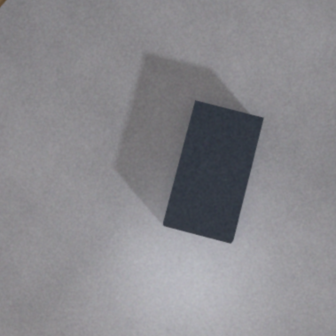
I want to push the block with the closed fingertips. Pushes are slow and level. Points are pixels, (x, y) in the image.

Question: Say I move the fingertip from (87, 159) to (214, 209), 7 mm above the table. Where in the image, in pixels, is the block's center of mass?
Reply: (213, 172)

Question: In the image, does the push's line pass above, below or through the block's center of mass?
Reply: Below it

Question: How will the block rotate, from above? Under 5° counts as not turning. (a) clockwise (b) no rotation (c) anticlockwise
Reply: c
